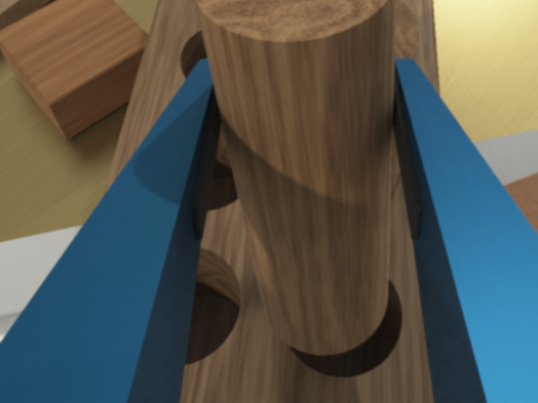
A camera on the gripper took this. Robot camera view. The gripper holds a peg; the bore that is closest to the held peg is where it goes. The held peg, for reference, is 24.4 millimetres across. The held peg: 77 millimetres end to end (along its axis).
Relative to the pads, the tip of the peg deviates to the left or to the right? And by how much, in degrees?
right, 4°
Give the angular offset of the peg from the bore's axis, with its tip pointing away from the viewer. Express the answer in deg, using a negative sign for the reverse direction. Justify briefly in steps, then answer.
If it were straight, the peg would be seen about 21° from end-on
It's seen about 28° from end-on
Its rear end leans 28 - 21 = 7° away from the viewer, so its tip points toward the viewer
So: -7
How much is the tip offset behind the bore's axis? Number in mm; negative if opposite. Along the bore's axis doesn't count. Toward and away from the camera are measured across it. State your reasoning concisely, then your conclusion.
Tip at (324,291), bore at (341,312)
Gap along the axis ≈ 10.5 mm
Pushed straight in, it lands at (324,311)
Its miss has a component of 0.3 px away from the viewer
Scale that way ≈ 4.93 px/mm
Offset = 0.3 / 4.93 = 0.1 mm
So: 0.1
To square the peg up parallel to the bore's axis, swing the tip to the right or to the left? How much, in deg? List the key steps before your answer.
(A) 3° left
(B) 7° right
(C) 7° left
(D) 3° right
Tip at (324,291)
50 mm back along its center line: (308,122)
If it were straight, that would be at (323,153)
The difference has a component of 16.1 px to the left
At about 7.01 px/mm, that's 16.1 / 7.01 = 2.3 mm
Its rear end leans asin(2.3 / 50) = 3° that way, so its tip points to the right
So: A
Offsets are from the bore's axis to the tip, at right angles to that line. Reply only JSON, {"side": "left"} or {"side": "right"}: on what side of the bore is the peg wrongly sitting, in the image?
{"side": "left"}
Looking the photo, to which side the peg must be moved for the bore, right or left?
Right
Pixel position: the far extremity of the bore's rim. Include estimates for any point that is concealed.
(341,254)
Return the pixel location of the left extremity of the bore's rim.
(280,310)
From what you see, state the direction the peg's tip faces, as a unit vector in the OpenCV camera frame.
[0.06, 0.74, 0.67]
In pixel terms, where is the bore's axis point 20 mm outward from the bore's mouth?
(342,272)
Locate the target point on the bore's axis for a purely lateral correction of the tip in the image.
(342,292)
